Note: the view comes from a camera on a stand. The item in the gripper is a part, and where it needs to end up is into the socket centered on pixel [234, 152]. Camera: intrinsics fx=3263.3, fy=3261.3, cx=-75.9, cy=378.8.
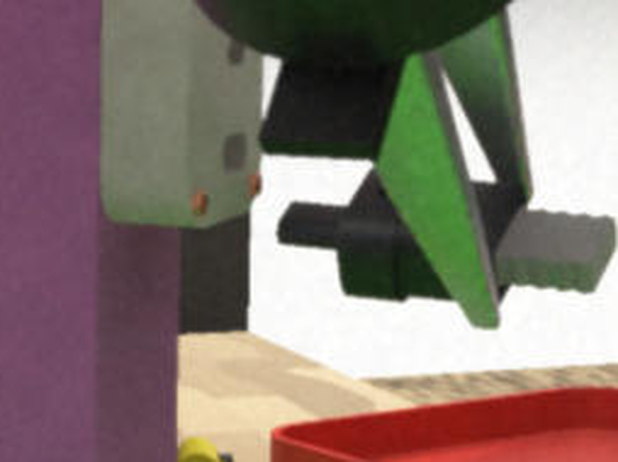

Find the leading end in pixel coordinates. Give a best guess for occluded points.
[285, 222]

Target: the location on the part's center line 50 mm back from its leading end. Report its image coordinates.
[521, 246]

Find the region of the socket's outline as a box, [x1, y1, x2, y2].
[222, 132, 246, 173]

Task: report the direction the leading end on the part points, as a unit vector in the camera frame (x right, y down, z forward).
[-0.89, -0.12, 0.44]

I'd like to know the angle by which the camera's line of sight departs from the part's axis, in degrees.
70°

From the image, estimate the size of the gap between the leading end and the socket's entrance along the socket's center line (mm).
12.0 mm

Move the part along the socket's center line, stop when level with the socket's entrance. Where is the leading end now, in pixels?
[230, 218]

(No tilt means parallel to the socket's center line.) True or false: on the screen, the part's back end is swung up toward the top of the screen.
False

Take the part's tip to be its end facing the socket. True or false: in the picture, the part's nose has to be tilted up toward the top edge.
False

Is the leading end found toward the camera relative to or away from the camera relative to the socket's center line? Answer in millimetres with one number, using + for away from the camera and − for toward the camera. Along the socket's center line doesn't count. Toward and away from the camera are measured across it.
+0.3

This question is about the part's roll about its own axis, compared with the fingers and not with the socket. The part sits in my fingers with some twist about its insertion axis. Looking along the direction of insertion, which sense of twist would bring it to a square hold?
Counterclockwise

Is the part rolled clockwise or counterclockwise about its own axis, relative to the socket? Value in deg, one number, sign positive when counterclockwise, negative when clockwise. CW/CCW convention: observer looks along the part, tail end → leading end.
+25

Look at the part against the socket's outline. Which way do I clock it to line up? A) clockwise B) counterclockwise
A

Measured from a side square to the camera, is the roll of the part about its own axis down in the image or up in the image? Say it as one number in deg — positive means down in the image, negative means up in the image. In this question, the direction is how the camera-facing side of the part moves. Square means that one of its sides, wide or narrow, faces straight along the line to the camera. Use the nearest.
+34

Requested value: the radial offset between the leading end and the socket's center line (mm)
13.7 mm
